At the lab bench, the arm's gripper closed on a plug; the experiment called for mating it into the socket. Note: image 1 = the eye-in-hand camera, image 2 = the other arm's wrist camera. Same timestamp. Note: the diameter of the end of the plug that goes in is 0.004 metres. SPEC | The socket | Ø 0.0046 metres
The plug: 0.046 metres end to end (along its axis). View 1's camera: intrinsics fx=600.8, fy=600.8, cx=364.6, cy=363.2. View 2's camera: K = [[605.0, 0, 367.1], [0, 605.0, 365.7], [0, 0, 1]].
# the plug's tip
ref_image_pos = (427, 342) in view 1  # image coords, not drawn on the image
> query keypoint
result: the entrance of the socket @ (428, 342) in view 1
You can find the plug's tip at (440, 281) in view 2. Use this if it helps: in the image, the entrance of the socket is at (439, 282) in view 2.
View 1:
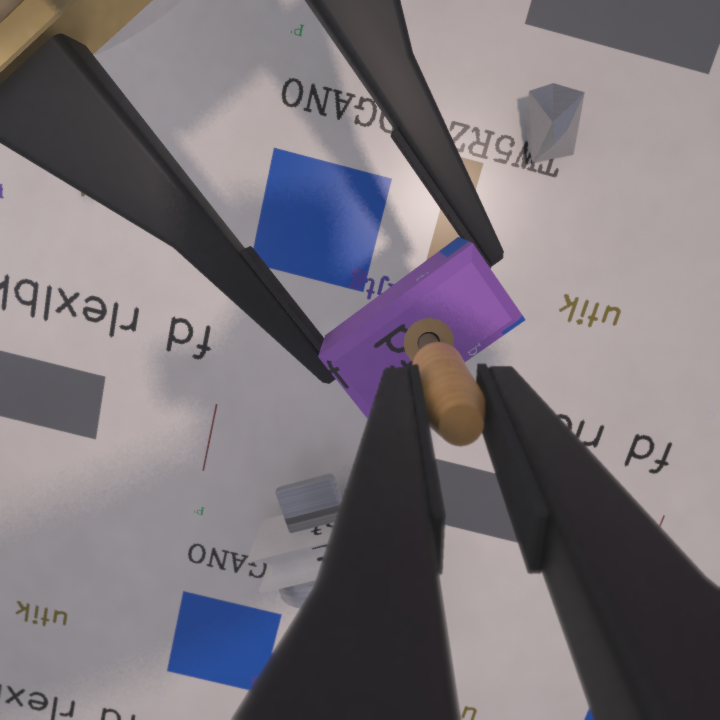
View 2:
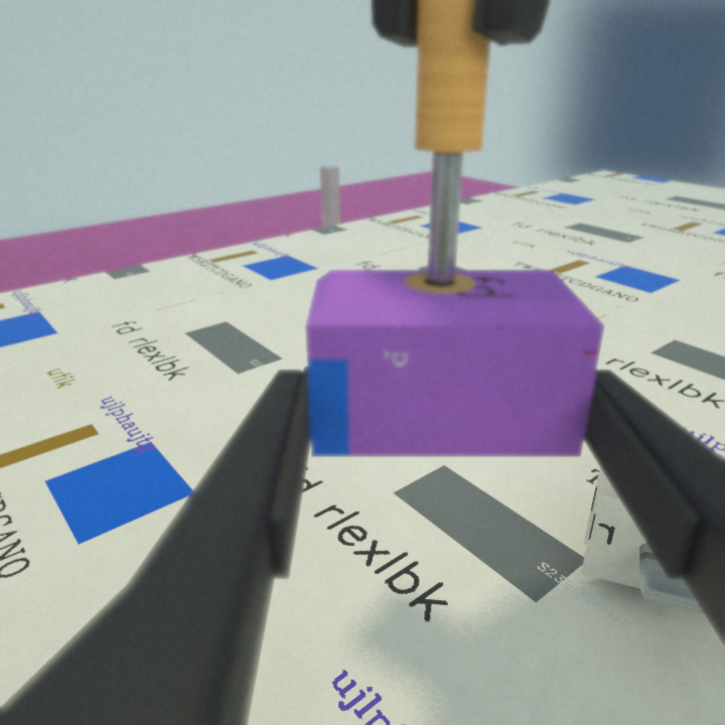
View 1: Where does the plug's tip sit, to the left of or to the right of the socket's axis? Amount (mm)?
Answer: 0.2 mm left
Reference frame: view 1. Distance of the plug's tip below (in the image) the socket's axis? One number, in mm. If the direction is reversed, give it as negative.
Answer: -0.1
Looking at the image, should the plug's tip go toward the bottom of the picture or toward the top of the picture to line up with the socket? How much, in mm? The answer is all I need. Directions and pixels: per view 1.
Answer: 0.1 mm down
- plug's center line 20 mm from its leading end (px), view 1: (438, 370)
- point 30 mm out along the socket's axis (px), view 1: (447, 388)
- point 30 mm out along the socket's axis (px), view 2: (452, 45)
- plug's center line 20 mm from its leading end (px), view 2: (448, 132)
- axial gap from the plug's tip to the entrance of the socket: 0.1 mm
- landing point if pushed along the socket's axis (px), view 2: (440, 282)
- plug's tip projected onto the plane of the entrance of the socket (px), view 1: (427, 342)
